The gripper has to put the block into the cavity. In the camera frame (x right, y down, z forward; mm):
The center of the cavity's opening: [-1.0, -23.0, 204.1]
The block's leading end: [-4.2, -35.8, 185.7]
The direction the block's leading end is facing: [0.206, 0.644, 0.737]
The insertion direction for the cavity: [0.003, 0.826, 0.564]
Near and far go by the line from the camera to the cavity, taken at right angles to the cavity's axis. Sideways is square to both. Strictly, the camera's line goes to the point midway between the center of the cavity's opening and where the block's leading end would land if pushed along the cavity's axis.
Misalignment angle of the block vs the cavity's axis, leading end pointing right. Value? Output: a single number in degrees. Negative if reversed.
12

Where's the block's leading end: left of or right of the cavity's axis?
Left

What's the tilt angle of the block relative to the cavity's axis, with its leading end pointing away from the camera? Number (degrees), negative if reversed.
14

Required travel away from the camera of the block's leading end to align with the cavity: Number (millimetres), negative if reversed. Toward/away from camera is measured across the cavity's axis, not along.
7.9
